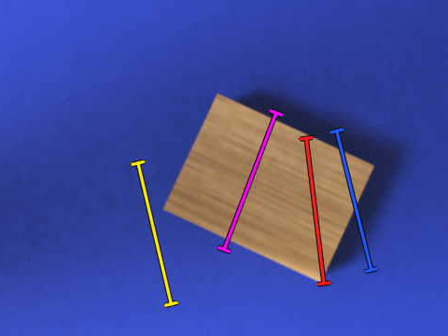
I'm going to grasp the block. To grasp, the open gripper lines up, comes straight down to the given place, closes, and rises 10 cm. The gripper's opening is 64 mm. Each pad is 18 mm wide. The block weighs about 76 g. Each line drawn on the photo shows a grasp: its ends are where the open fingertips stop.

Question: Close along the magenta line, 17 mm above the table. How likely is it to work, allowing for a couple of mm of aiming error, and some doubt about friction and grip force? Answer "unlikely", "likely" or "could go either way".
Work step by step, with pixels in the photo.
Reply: Open fingertips: (224, 249) and (276, 112)
Way in: clear.
The fingers overlap it by 16 mm from their tips.
Width at the pads: 54 mm
Once gripped, the pads press on it head-on.
Weight: about 76 g
Center of mass: (269, 188), 9 mm horizontally from the middle of where it's gripped
The pads can hold that.
Answer: likely
